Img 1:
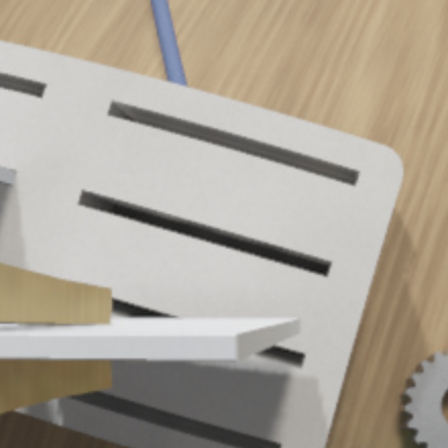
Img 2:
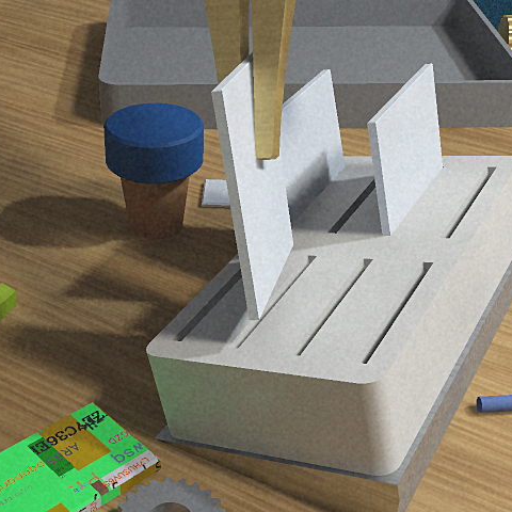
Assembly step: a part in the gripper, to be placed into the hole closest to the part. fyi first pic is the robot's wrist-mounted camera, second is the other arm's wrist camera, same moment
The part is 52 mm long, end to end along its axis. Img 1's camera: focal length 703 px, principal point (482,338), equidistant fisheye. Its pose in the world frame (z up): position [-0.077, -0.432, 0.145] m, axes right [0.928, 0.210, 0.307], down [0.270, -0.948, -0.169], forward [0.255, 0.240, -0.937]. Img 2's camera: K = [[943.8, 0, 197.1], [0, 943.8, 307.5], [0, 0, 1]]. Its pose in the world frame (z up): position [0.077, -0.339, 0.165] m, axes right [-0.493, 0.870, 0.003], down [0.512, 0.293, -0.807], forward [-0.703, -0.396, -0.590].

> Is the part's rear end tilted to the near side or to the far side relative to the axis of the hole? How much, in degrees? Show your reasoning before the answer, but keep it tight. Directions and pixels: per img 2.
If it were straight, the part would be seen about 62° from end-on
It's seen about 67° from end-on
Its rear end leans 67 - 62 = 5° to the far side, so its leading end points to the near side
So: Far side, 5°

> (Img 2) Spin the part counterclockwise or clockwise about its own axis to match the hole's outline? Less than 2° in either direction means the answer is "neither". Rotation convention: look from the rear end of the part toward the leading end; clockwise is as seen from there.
Clockwise

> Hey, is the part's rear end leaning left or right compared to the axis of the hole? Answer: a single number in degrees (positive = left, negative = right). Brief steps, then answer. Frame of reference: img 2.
Leading end at (273,280)
50 mm back along its center line: (242,76)
If it were straight, that would be at (233,82)
The difference has a component of 10.2 px right
At about 4.53 px/mm, that's 10.2 / 4.53 = 2.3 mm
Its rear end leans asin(2.3 / 50) = 3° that way, so its leading end points left
So: -3

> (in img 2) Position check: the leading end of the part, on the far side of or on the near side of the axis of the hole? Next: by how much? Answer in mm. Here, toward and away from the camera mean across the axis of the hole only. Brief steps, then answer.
Leading end at (273,280), hole at (275,298)
Gap along the axis ≈ 4.6 mm
Pushed straight in, it lands at (276,296)
Its miss has a component of 2.0 px to the far side
Scale that way ≈ 1.94 px/mm
Offset = 2.0 / 1.94 = 1.0 mm
So: Far side, 1.0 mm
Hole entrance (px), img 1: (175,324)
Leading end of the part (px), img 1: (163,325)
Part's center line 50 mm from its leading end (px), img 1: (10,344)
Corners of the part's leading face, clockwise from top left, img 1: (40,318), (300,318), (299,333), (40,332)
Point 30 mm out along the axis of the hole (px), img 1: (130,338)
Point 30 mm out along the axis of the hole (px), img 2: (252,186)
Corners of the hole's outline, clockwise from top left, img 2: (307,255), (317,255), (238,348), (228,347)
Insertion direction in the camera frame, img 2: [0.21, 0.85, 0.47]
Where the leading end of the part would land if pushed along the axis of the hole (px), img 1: (168,324)

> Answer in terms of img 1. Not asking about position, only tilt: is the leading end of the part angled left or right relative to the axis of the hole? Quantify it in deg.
Right, 5°

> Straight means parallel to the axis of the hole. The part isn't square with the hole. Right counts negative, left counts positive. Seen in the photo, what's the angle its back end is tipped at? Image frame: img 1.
5°
